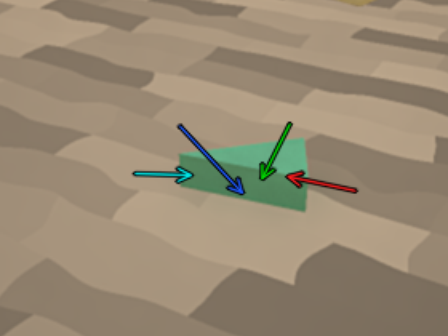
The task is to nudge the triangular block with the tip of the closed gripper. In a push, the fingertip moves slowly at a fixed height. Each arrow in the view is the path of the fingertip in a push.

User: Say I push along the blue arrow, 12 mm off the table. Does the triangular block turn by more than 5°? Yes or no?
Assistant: Yes
